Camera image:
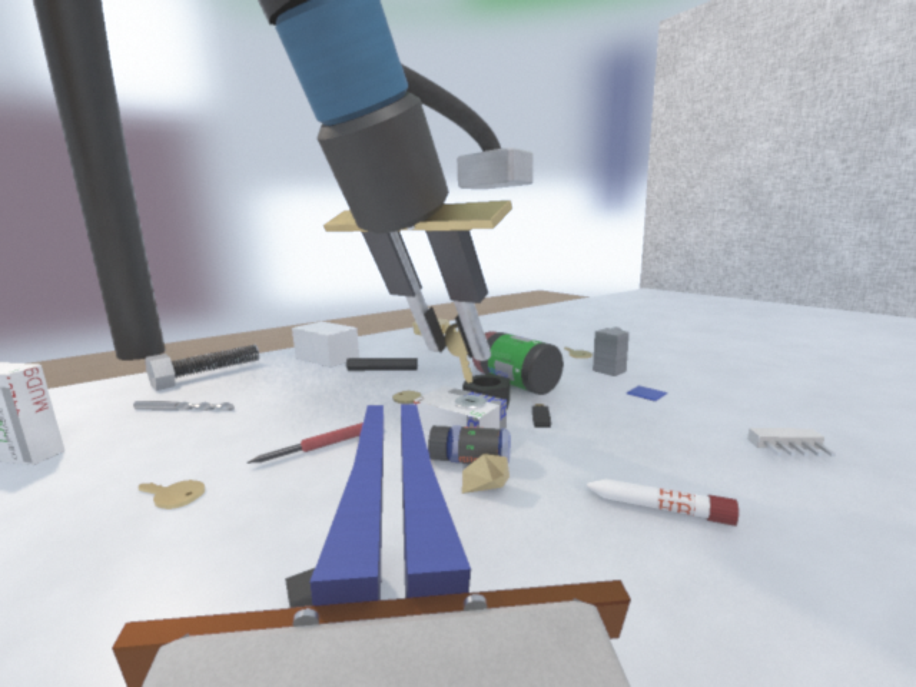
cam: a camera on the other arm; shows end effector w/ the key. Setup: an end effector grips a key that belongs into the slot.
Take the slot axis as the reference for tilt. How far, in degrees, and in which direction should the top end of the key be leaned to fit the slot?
13° to the right
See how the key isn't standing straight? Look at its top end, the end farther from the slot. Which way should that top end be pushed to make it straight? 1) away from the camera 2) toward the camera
2
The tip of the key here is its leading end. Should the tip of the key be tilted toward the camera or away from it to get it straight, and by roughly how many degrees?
Away from the camera, 17°
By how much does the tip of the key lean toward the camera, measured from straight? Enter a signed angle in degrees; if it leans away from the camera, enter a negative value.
17°
